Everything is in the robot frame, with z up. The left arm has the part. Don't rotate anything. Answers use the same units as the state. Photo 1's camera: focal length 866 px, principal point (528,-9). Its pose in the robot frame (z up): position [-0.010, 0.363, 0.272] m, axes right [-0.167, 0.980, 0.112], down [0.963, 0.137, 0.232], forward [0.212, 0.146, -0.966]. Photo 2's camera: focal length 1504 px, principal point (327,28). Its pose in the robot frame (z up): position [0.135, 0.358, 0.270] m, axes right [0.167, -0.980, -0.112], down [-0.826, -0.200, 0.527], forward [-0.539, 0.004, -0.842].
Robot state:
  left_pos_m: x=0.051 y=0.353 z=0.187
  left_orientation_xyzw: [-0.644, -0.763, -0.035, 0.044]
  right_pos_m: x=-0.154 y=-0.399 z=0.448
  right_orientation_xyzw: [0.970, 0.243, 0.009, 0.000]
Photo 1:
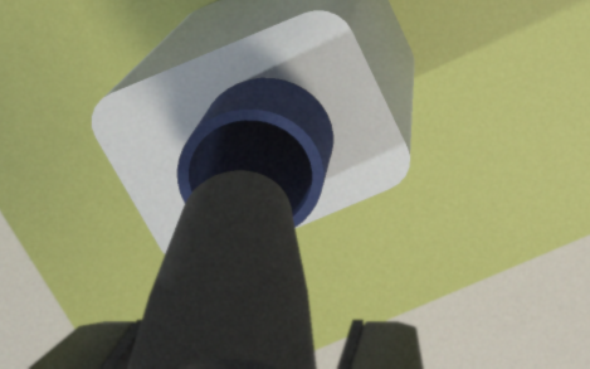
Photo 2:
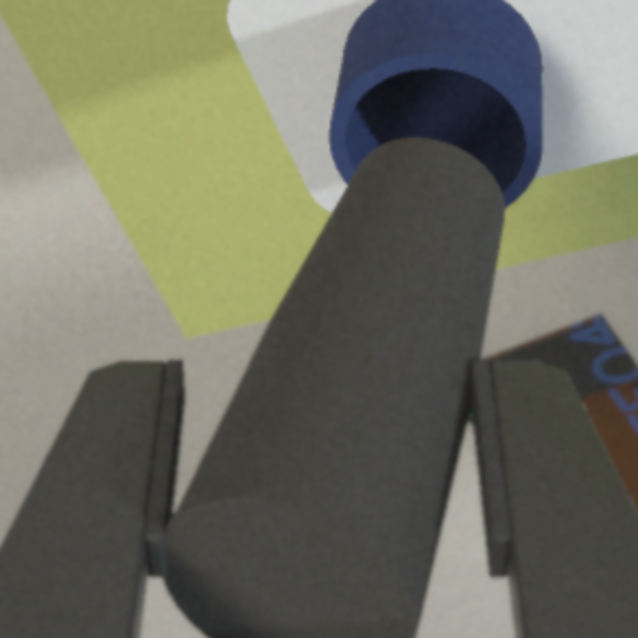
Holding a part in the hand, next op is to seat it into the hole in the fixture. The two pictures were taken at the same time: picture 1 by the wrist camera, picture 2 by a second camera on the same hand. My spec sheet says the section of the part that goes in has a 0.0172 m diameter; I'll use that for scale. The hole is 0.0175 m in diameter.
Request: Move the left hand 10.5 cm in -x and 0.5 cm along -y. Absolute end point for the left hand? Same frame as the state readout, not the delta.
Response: x=-0.054 y=0.348 z=0.187
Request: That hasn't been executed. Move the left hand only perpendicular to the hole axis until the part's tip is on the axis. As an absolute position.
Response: x=0.050 y=0.353 z=0.187
